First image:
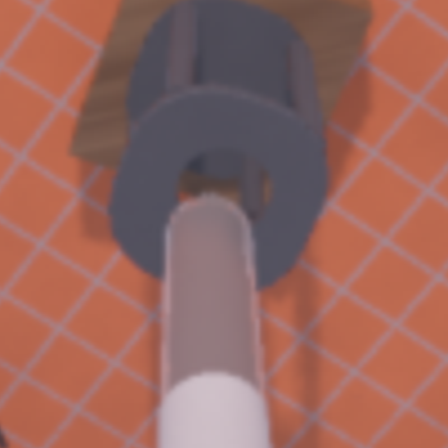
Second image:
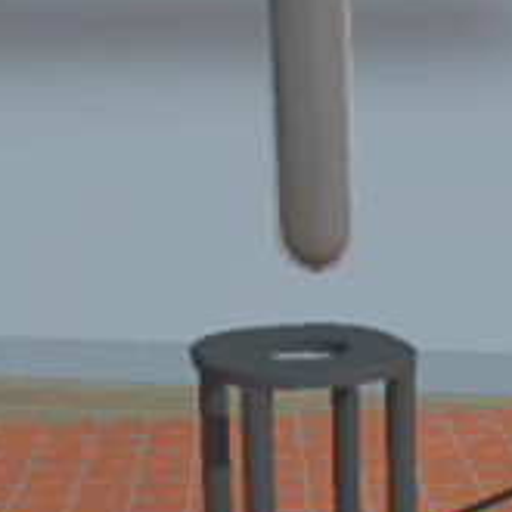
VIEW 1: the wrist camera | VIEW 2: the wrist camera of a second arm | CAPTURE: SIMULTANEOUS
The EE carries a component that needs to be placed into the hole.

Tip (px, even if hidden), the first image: (208, 218)
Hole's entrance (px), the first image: (224, 192)
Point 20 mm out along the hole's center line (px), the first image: (224, 248)
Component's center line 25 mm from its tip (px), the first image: (210, 299)
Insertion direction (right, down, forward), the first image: [0.00, -0.34, 0.94]
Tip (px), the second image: (317, 271)
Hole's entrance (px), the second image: (301, 347)
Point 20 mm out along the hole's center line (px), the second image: (298, 225)
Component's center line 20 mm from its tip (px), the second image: (312, 146)
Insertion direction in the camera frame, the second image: [0.00, 0.97, 0.24]
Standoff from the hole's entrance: 12 mm
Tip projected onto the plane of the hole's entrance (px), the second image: (318, 346)
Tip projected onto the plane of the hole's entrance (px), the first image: (208, 185)
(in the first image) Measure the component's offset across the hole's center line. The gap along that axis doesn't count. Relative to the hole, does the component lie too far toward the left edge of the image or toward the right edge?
It lies too far toward the left edge.
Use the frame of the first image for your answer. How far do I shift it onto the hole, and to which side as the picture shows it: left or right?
3 mm to the right
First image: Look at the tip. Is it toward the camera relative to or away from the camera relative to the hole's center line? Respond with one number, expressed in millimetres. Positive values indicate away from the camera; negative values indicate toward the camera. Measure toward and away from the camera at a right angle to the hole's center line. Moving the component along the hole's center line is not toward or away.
-1
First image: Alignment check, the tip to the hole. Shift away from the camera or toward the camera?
Away
